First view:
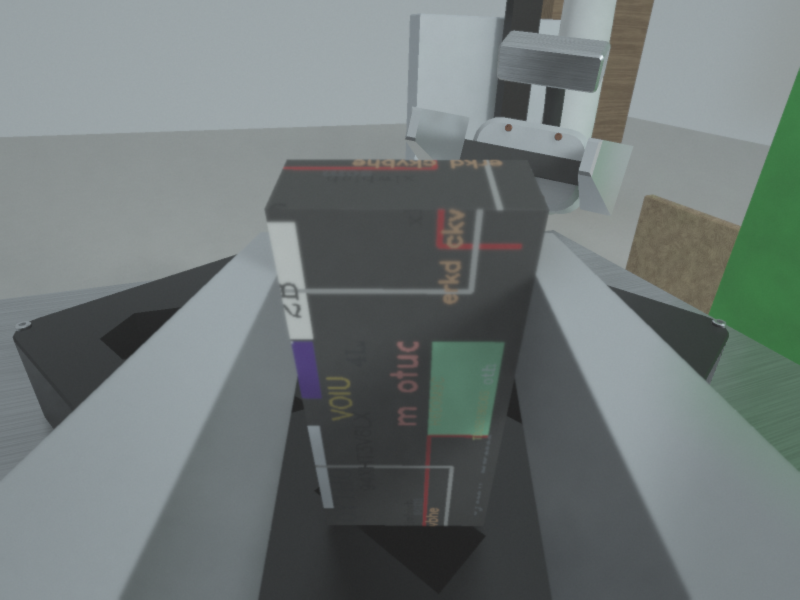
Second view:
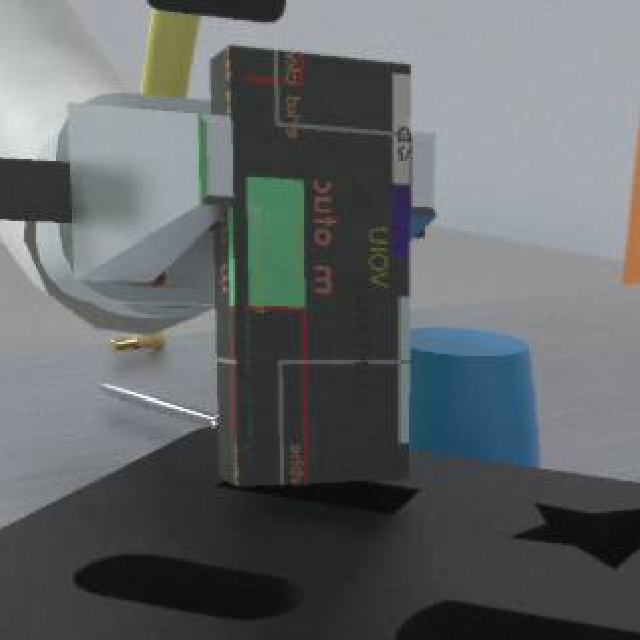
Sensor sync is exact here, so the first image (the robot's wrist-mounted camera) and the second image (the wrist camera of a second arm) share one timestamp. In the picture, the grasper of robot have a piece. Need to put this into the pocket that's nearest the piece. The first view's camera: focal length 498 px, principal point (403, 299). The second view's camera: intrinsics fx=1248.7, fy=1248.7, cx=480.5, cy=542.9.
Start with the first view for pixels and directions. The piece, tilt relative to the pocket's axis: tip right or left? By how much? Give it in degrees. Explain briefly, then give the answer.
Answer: Tip at (405, 495)
50 mm back along its center line: (406, 362)
If it were straight, that would be at (412, 332)
The difference has a component of 5.7 px left
At about 4.87 px/mm, that's 5.7 / 4.87 = 1.2 mm
Its top leans asin(1.2 / 50) = 1° that way, so its tip points right
Answer: right, 1°
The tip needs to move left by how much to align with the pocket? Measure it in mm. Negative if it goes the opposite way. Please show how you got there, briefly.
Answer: Tip at (405, 495), pocket at (396, 512)
Gap along the axis ≈ 3.3 mm
Pushed straight in, it lands at (405, 503)
Its miss has a component of 8.2 px right
Scale that way ≈ 3.82 px/mm
Offset = 8.2 / 3.82 = 2.1 mm
Answer: 2.1
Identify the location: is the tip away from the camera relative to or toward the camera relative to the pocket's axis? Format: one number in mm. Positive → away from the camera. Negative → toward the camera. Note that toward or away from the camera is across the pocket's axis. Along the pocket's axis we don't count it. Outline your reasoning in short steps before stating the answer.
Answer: The first view: tip at (405, 495), pocket at (396, 512)
The second view: tip at (314, 478), pocket at (319, 488)
Let g be the gap along the axis, d the offset away from the first view's camera, and s the offset to the right in the first view
s ≈ 2.1 mm
In the first view it looks 4.2 mm out along the axis: 0.62 g + 0.78 d - 0.01 s = 4.2
In the second view it looks 2.1 mm out along the axis: 0.95 g - 0.3 d - 0.09 s = 2.1
Solving: g = 3.3 mm, d = 2.8 mm
Answer: 2.8
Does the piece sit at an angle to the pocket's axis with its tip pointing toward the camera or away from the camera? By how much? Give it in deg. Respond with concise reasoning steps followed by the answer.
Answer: Tip at (405, 495)
50 mm back along its center line: (406, 362)
If it were straight, that would be at (412, 332)
The difference has a component of 25.9 px toward the camera
At about 2.71 px/mm, that's 25.9 / 2.71 = 9.6 mm
Its top leans asin(9.6 / 50) = 11° that way, so its tip points away from the camera
Answer: away, 11°
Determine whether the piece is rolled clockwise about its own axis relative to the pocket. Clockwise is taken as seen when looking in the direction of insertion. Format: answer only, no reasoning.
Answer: no
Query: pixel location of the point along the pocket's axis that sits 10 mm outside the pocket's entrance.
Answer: (397, 485)
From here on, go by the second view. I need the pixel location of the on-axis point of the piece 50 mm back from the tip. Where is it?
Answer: (312, 249)
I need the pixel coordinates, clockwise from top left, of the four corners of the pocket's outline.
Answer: (215, 486), (252, 463), (421, 489), (393, 515)
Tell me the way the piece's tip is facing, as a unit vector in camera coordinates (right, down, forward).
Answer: [-0.01, 0.98, 0.17]
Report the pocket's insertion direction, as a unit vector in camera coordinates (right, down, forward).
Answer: [-0.07, 0.93, 0.35]
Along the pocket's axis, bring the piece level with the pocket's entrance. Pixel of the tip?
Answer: (314, 492)
